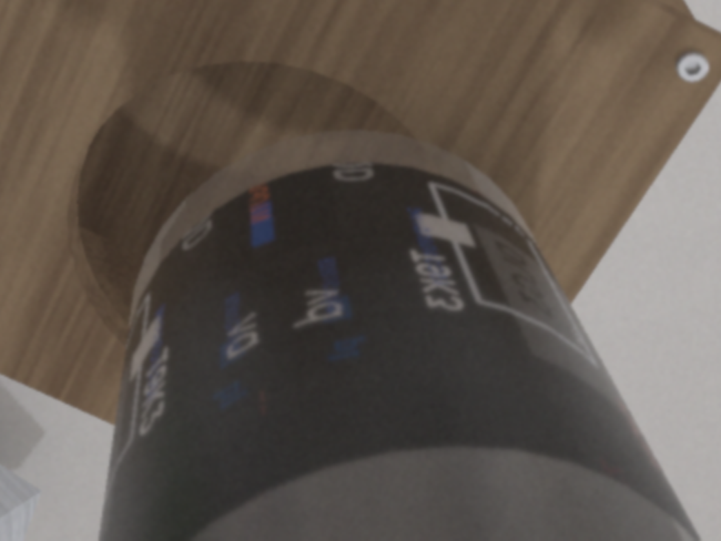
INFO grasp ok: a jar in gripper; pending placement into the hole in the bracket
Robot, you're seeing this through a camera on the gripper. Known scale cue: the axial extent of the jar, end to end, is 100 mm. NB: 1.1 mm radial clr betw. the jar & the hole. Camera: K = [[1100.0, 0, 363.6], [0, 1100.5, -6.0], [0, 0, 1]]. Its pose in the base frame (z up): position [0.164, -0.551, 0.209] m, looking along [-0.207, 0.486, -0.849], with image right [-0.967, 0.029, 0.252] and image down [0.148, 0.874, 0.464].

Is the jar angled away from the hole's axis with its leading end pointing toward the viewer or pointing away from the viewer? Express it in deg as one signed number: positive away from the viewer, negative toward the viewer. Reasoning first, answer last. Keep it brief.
Leading end at [341, 315]
30 mm back along its center line: [365, 446]
If it were straight, that would be at [318, 456]
The difference has a component of 17.3 px toward the viewer
At about 6.31 px/mm, that's 17.3 / 6.31 = 2.7 mm
Its tail end leans asin(2.7 / 30) = 5° that way, so its leading end points away from the viewer
Answer: +5

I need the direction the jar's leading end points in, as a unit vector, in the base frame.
[-0.12, 0.22, -0.97]

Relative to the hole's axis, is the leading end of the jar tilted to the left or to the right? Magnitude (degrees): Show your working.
Leading end at [341, 315]
30 mm back along its center line: [365, 446]
If it were straight, that would be at [318, 456]
The difference has a component of 43.4 px to the right
At about 7.83 px/mm, that's 43.4 / 7.83 = 5.5 mm
Its tail end leans asin(5.5 / 30) = 11° that way, so its leading end points to the left
Answer: 11 degrees left

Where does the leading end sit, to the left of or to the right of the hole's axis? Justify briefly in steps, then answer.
Leading end at [341, 315], hole at [260, 243]
Gap along the axis ≈ 14.7 mm
Pushed straight in, it lands at [349, 262]
Its miss has a component of 91.6 px to the right
Scale that way ≈ 6.02 px/mm
Offset = 91.6 / 6.02 = 15.2 mm
Answer: right

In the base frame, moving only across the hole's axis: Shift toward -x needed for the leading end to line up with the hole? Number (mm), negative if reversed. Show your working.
Move to the right ≈ -15.2 mm, along [-0.91, 0.23, 0.35]
Move away from the viewer ≈ 0.4 mm, along [0.27, 0.96, 0.09]
x: -15.2 × -0.91 + 0.4 × 0.27 = 13.9 mm
Answer: -13.9

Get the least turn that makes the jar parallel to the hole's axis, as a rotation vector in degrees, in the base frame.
[-2, 11, 3]

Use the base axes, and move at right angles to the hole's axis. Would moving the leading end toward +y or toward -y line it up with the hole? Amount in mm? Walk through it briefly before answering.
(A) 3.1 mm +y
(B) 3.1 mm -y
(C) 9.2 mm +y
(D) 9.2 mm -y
Move to the right ≈ -15.2 mm, along [-0.91, 0.23, 0.35]
Move away from the viewer ≈ 0.4 mm, along [0.27, 0.96, 0.09]
y: -15.2 × 0.23 + 0.4 × 0.96 = -3.1 mm
Answer: B

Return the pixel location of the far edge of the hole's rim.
[226, 399]

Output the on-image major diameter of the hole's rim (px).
393

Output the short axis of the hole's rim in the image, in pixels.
338

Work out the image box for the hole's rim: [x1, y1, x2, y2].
[67, 62, 456, 404]

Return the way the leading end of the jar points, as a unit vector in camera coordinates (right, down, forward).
[-0.12, -0.28, 0.95]

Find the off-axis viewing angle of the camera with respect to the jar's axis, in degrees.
33

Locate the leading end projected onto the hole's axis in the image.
[244, 295]
